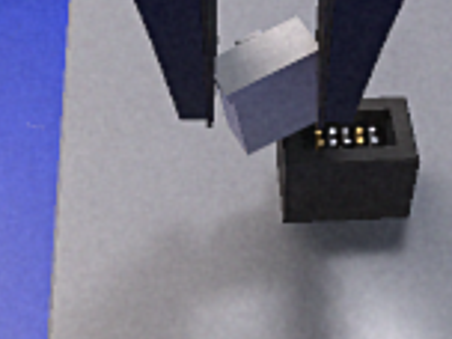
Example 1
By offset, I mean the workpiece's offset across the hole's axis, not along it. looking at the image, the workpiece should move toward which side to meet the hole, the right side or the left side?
the right side
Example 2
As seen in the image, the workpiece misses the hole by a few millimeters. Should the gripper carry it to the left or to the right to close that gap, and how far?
To the right, 10.4 mm
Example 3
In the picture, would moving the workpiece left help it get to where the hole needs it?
No
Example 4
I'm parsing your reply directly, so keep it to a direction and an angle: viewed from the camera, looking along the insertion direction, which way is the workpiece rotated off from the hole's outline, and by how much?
counterclockwise 22.9°
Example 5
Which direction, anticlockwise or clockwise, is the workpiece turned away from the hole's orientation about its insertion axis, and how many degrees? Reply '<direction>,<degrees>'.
anticlockwise,22.9
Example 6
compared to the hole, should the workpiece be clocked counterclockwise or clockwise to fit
clockwise
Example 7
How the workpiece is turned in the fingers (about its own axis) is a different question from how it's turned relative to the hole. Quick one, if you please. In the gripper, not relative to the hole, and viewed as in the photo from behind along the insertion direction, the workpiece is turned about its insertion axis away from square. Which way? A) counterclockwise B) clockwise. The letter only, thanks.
A
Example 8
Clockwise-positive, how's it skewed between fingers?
-28.2°
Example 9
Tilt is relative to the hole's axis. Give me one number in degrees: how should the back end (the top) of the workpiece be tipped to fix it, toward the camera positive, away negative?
-6.1°
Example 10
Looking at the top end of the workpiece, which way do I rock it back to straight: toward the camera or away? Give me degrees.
Away from the camera, 6.1°
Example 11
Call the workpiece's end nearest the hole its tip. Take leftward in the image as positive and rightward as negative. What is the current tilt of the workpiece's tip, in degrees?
-7.6°
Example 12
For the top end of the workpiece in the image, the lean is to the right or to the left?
left
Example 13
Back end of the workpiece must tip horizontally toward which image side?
Right
